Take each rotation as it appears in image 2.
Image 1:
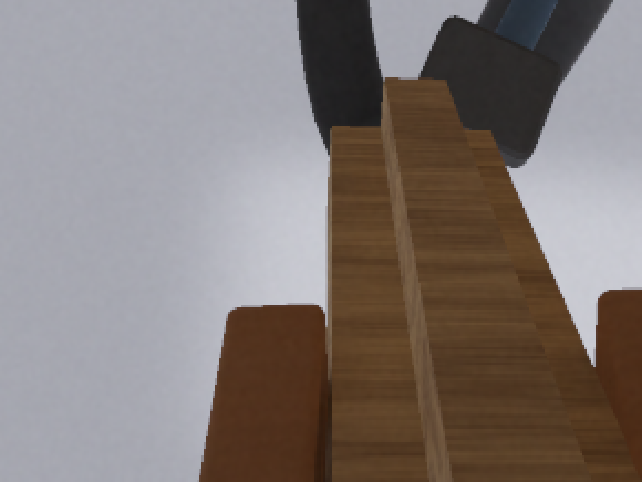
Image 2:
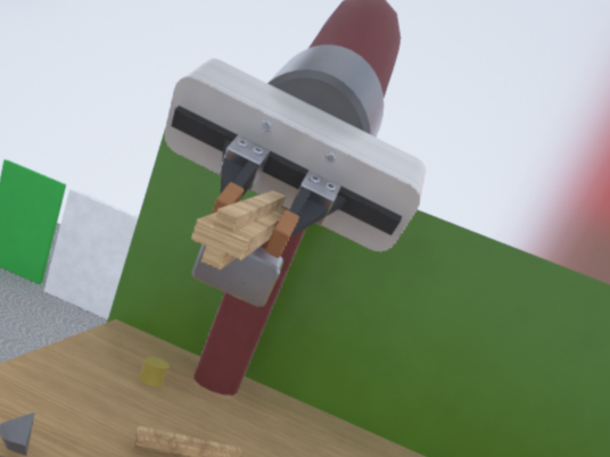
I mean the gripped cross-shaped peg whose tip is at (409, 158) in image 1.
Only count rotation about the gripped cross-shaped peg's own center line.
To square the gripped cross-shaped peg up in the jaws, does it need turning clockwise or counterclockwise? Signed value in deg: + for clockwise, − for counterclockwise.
5
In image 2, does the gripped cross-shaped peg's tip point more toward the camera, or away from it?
toward
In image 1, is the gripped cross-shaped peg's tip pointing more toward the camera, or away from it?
away
